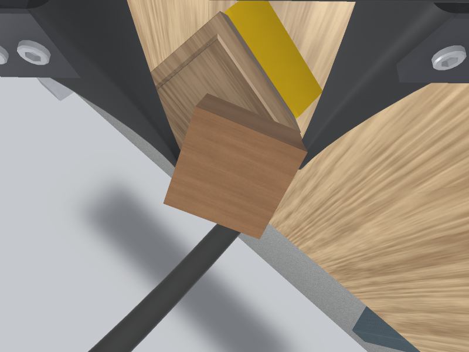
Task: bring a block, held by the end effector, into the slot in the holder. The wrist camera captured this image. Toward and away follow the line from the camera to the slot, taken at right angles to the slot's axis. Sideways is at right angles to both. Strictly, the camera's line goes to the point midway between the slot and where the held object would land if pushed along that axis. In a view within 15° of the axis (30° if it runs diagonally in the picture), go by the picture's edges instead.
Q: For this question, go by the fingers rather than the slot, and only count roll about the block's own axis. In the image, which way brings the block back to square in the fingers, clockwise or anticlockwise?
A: anticlockwise
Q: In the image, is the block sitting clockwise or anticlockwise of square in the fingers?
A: clockwise
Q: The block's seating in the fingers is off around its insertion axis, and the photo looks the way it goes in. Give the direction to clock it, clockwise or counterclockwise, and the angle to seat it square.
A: counterclockwise, 21°
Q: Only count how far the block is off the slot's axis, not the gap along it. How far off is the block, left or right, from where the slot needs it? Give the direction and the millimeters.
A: 21 mm right
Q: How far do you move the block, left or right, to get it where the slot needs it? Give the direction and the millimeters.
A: 21 mm left
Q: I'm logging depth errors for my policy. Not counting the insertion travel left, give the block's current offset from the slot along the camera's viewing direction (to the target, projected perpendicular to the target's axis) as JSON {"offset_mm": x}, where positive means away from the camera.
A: {"offset_mm": 15}
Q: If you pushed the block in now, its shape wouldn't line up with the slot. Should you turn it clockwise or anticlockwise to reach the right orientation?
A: Turn it clockwise.
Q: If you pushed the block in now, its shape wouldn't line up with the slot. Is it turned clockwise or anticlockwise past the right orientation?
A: It's turned anticlockwise past it.
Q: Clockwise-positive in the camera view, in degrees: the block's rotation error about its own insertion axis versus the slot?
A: -32°
